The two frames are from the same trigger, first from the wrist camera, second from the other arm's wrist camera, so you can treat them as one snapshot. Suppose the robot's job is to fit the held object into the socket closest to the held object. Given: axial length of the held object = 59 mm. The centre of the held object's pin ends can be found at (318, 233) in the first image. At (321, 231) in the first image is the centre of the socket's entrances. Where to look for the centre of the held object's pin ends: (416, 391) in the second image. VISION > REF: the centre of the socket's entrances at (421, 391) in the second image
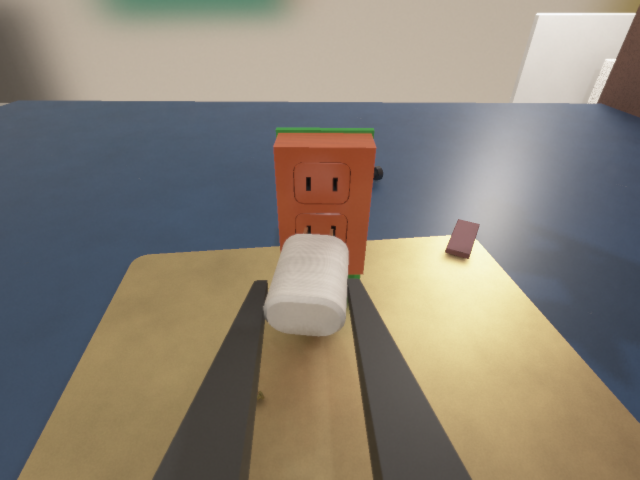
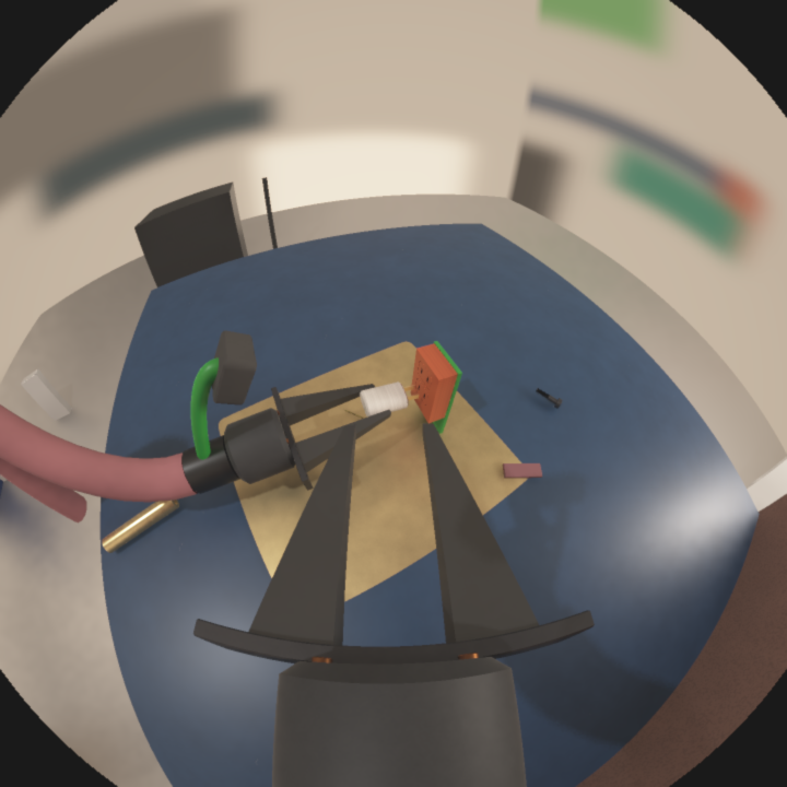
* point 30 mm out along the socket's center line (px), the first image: (320, 267)
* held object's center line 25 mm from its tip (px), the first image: (313, 263)
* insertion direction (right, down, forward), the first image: [0.03, -0.56, 0.82]
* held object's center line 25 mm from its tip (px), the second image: (394, 396)
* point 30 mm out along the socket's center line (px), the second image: (396, 400)
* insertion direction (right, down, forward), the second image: [0.91, -0.30, 0.29]
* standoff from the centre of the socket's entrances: 0.6 cm
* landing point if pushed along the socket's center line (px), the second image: (421, 389)
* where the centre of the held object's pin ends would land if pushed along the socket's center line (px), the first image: (319, 227)

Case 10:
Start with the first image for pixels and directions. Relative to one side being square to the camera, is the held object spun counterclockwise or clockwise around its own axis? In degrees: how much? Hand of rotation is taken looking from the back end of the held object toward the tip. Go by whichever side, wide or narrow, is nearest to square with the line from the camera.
8° counterclockwise

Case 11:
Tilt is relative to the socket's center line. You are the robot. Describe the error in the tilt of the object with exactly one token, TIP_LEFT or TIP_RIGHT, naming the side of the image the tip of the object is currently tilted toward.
TIP_RIGHT

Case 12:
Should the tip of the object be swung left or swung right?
It should be swung left.

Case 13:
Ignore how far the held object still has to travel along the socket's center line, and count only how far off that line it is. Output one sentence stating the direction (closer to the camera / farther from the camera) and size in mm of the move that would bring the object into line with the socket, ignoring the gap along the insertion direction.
Move it 3 mm farther from the camera.

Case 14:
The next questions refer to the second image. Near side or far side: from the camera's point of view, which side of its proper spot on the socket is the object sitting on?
Near side

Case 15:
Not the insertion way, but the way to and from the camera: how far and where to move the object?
2 mm farther from the camera
